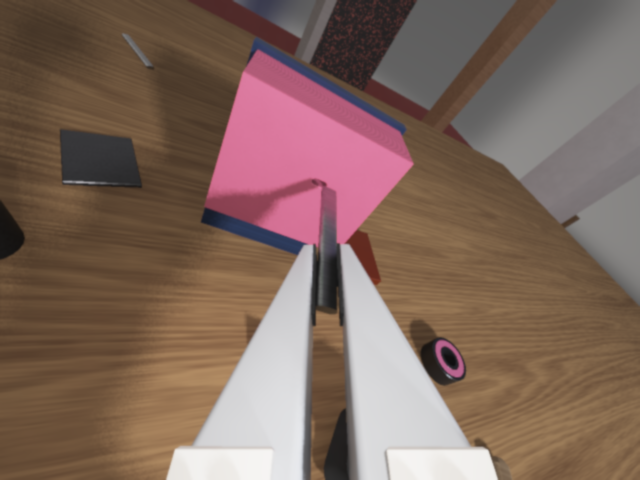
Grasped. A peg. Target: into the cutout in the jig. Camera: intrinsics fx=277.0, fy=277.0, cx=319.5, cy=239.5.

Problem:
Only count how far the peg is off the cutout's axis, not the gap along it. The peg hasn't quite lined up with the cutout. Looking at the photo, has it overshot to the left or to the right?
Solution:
It has overshot to the right.
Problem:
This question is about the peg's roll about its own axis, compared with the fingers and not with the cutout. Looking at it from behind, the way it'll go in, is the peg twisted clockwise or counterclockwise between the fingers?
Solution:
clockwise
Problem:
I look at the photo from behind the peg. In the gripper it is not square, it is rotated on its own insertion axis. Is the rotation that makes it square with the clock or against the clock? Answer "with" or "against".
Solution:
against
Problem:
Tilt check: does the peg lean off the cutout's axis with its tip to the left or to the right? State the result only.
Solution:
Right
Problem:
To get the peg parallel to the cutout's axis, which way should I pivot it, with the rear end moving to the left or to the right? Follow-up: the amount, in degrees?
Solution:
2° right
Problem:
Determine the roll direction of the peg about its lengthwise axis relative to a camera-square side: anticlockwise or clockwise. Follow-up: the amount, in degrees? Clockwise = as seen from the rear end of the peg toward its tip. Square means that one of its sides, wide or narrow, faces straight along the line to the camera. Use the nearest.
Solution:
28° clockwise
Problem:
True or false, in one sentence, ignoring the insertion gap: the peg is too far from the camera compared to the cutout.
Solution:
False, it is not too far from the camera.
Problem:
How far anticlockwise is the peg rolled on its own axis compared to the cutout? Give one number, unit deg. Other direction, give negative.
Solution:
0
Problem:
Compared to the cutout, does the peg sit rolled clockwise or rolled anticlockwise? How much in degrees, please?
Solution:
0°
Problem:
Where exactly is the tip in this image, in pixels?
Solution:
(329, 191)
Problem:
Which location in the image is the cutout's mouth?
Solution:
(319, 183)
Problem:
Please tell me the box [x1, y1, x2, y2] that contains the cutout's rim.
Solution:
[311, 178, 326, 188]
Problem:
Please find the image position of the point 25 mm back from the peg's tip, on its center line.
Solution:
(328, 226)
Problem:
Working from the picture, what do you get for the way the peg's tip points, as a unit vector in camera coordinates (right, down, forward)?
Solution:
[0.04, -0.72, 0.69]
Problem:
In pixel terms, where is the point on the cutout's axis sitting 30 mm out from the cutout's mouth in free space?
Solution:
(318, 222)
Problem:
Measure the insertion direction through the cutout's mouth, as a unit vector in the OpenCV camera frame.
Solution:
[0.01, -0.72, 0.69]
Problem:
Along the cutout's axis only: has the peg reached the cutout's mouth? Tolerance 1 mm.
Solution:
No
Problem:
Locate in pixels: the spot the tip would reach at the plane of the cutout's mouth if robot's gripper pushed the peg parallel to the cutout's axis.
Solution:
(328, 177)
